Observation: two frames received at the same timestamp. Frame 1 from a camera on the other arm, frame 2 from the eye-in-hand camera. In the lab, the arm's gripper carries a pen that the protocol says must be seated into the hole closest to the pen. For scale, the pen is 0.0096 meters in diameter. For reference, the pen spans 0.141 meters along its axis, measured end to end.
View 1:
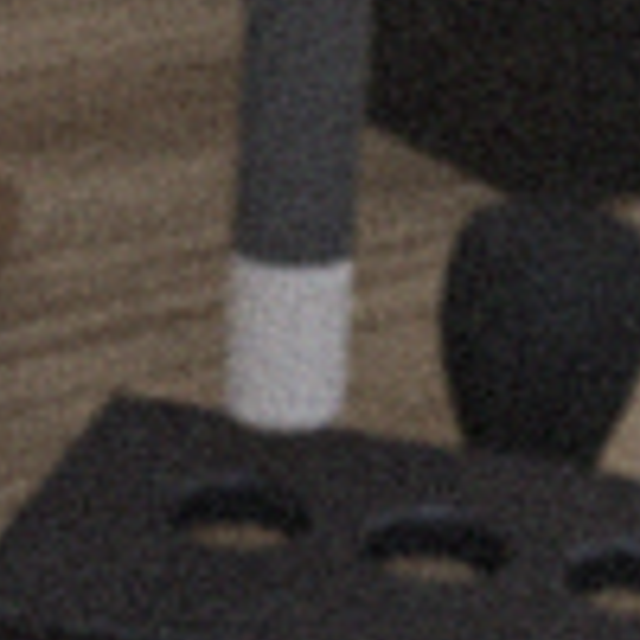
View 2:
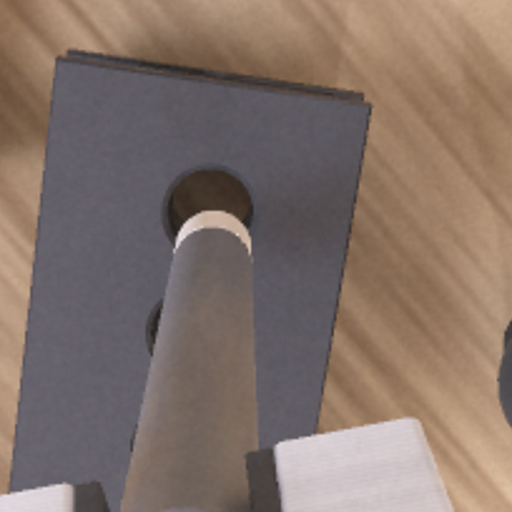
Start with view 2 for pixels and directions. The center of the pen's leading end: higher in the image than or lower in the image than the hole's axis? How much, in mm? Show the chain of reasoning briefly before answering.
Leading end at (213, 247), hole at (210, 213)
Gap along the axis ≈ 8.5 mm
Pushed straight in, it lands at (214, 236)
Its miss has a component of 22.5 px toward the bottom of the picture
Scale that way ≈ 7.64 px/mm
Offset = 22.5 / 7.64 = 2.9 mm
Answer: lower, 2.9 mm
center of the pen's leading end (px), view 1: (282, 413)
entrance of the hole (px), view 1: (239, 508)
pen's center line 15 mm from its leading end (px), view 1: (293, 235)
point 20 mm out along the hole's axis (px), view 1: (251, 277)
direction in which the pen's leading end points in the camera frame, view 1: [-0.06, 0.89, 0.44]
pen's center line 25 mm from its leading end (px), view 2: (210, 284)
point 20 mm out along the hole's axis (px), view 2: (207, 238)
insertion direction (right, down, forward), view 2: [0.02, -0.34, 0.94]
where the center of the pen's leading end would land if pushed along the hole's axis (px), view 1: (276, 509)
